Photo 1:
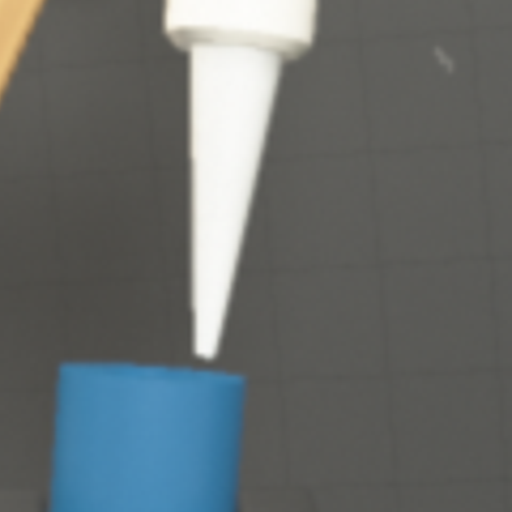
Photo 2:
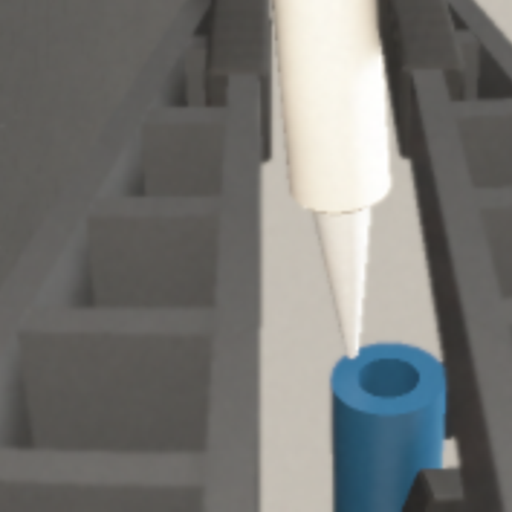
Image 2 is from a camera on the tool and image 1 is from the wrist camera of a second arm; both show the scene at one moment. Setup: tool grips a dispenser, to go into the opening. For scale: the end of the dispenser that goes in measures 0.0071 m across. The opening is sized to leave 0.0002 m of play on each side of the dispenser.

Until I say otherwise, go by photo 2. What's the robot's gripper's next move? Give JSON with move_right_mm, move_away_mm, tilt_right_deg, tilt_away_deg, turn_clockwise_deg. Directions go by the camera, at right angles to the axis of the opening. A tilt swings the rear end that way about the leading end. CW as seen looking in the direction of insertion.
{"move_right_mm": 4.4, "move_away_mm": -2.9, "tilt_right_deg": 3, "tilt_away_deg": -2, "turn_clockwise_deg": 0}
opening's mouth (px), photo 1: (152, 373)
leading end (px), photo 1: (204, 355)
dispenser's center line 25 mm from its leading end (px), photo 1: (239, 30)
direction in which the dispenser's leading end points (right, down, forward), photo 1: [-0.11, 0.99, -0.04]
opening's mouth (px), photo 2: (388, 377)
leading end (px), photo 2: (351, 354)
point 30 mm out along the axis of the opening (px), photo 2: (388, 170)
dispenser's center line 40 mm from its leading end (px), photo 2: (329, 63)
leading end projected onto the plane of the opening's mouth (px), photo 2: (351, 363)
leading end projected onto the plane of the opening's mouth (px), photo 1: (203, 373)
